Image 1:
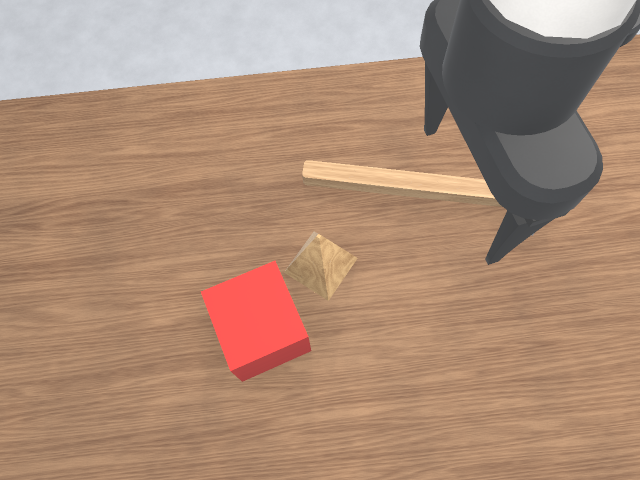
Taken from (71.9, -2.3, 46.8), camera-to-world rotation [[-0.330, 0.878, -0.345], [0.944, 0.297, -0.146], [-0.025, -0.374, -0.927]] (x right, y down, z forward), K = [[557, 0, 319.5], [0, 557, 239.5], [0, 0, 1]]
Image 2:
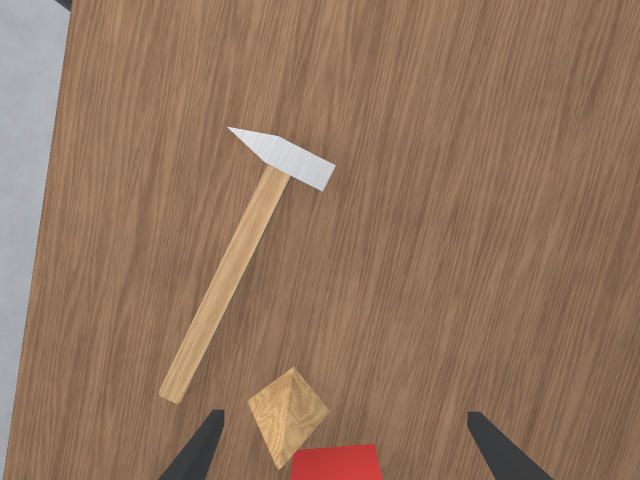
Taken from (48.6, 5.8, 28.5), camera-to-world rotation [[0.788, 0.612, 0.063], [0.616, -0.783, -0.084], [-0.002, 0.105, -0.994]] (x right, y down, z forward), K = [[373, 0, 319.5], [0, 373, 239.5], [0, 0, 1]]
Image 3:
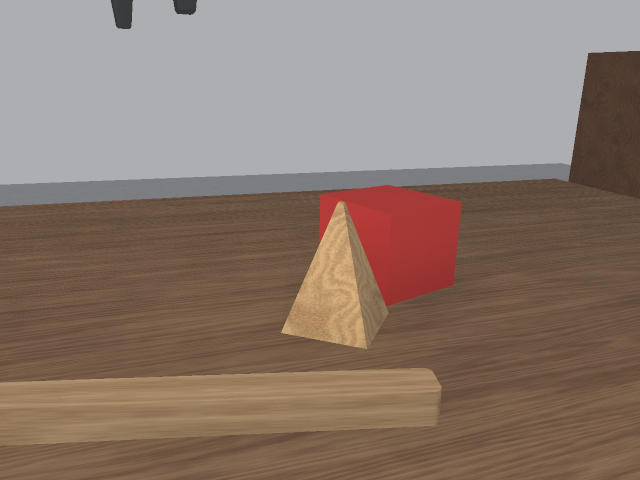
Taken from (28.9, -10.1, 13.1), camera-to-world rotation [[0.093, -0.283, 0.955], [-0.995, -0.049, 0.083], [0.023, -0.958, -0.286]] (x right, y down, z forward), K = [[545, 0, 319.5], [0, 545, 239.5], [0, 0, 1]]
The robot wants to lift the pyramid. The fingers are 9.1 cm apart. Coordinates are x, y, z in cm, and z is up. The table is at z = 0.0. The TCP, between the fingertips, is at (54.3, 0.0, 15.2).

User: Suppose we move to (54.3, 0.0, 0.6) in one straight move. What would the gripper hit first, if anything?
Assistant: Nothing

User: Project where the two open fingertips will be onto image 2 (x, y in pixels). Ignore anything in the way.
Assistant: (273, 306) and (392, 307)
